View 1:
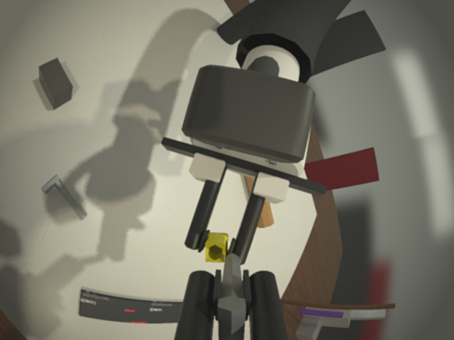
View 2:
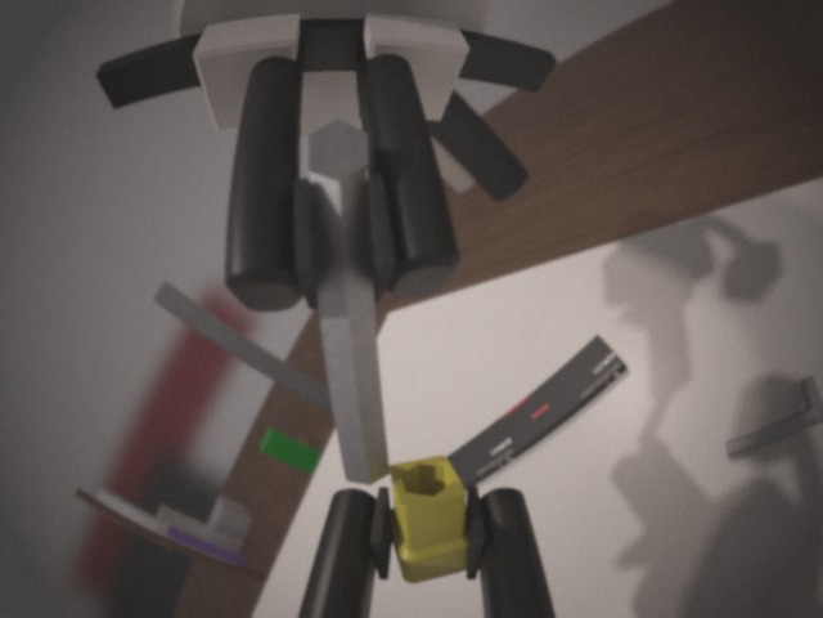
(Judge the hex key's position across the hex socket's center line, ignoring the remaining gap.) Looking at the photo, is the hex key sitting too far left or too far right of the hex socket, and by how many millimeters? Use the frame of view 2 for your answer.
Too far left, 10.7 mm
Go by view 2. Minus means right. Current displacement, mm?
10.7 mm
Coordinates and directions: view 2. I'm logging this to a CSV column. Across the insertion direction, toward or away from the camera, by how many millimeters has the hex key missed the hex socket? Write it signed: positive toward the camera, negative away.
-2.9
